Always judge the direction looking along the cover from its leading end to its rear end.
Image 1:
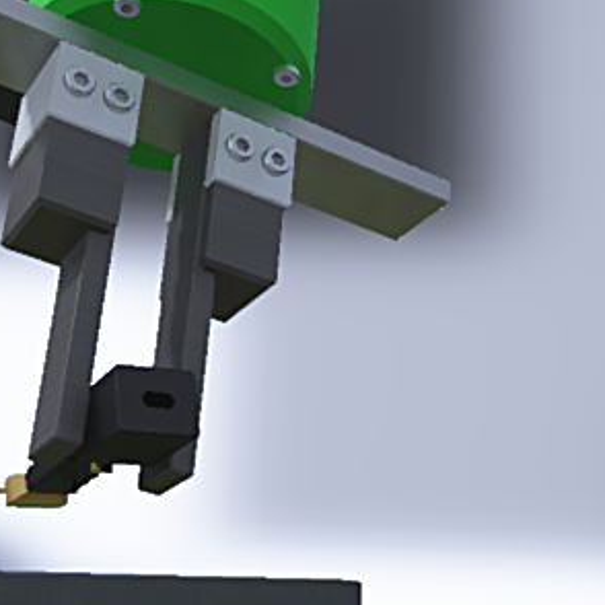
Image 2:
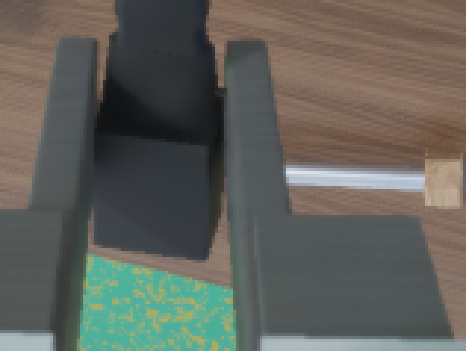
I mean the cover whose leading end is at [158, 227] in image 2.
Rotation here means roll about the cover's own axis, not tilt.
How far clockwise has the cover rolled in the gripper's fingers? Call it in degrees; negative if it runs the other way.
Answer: -12
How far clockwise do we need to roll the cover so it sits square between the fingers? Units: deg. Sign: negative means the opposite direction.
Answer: 12
